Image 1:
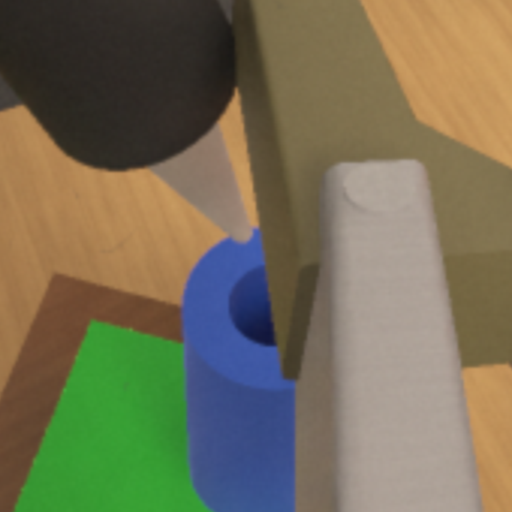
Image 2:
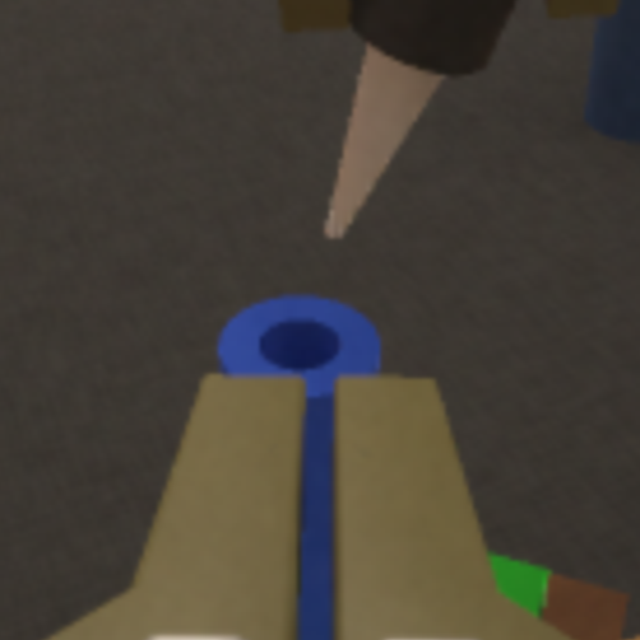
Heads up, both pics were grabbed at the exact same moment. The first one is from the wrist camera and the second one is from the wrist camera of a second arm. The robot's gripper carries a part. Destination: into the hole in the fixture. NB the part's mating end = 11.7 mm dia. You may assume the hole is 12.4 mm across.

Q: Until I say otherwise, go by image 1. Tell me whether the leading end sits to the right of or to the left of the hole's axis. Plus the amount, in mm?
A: 4.7 mm left

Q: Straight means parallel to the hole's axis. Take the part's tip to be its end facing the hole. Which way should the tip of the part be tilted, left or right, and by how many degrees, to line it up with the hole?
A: Left, 18 degrees

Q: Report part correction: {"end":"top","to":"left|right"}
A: {"end":"top","to":"right"}
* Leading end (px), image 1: [242, 234]
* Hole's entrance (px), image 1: [276, 304]
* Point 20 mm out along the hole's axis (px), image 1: [283, 232]
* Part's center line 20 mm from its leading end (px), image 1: [185, 149]
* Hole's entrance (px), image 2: [299, 344]
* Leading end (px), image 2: [333, 233]
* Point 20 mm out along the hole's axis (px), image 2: [300, 232]
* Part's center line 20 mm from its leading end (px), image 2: [382, 116]
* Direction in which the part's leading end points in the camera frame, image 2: [-0.33, 0.81, 0.48]
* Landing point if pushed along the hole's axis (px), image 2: [330, 345]
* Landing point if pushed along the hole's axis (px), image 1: [239, 305]
